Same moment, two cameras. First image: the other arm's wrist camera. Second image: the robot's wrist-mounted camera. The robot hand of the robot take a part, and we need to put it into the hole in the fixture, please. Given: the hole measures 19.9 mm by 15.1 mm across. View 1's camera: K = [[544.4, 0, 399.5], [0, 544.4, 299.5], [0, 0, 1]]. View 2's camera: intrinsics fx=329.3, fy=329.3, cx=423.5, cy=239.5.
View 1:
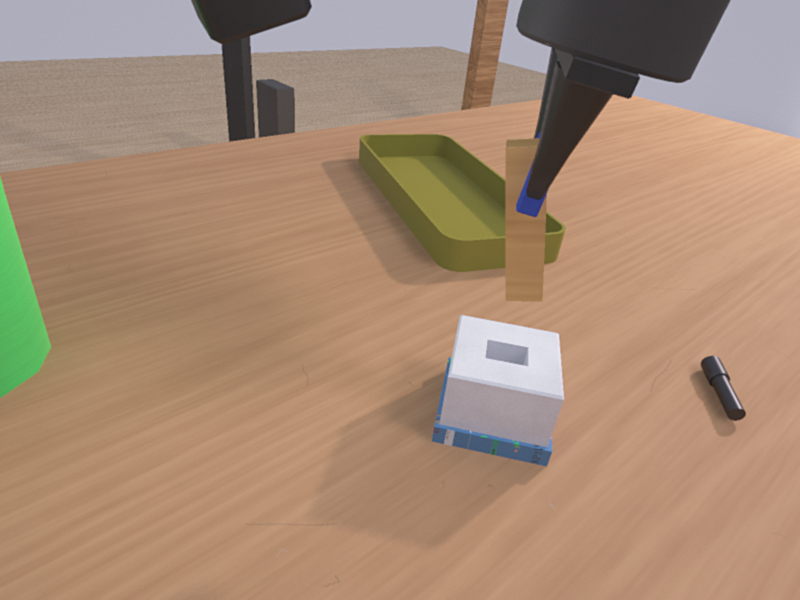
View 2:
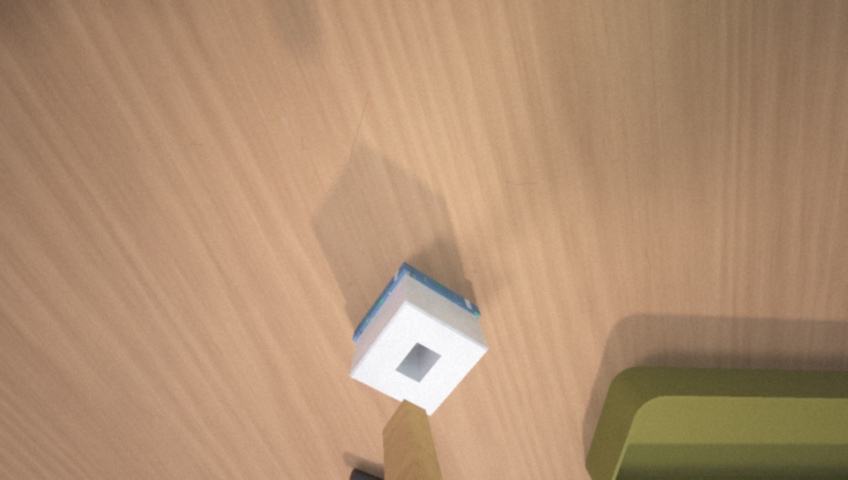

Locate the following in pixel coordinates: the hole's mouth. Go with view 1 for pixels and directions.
(507, 352)

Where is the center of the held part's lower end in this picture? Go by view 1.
(524, 295)

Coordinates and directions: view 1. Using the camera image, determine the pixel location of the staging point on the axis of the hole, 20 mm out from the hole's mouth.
(516, 318)

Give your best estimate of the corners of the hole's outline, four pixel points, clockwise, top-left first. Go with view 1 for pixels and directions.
(487, 339), (528, 347), (528, 366), (485, 358)

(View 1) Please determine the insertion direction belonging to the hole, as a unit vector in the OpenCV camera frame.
[-0.09, 0.84, 0.54]

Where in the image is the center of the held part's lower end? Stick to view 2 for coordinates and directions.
(404, 419)

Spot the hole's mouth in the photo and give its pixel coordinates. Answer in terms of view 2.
(418, 363)

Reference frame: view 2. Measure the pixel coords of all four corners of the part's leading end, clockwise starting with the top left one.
(403, 398), (425, 409), (404, 440), (382, 430)

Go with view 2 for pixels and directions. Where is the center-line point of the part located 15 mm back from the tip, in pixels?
(408, 450)

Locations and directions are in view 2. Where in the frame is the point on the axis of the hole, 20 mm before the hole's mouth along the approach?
(420, 393)

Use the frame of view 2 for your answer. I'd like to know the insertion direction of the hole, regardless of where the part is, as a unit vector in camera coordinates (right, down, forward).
[-0.06, -0.32, 0.94]

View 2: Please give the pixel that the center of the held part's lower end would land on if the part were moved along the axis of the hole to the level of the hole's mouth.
(404, 355)

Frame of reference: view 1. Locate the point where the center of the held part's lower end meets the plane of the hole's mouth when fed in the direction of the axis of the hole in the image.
(506, 363)

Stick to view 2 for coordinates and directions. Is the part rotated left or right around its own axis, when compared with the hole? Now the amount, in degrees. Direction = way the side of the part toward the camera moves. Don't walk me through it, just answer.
0 degrees

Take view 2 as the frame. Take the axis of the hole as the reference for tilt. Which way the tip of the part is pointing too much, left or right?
It points too much to the left.

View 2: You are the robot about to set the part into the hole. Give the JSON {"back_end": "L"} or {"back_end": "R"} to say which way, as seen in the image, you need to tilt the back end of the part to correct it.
{"back_end": "L"}

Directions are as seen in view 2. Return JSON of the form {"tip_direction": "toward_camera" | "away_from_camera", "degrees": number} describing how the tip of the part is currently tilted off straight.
{"tip_direction": "away_from_camera", "degrees": 10}

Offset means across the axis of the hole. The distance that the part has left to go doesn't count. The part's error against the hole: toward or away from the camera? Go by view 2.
Toward

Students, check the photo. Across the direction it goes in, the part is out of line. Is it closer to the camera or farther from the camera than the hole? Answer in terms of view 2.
Closer

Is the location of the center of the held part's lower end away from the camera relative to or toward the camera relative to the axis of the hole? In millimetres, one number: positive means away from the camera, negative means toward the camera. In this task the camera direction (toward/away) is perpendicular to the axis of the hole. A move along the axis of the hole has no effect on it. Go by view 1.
-8.5

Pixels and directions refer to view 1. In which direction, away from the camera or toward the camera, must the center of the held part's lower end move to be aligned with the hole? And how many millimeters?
away, 8.5 mm
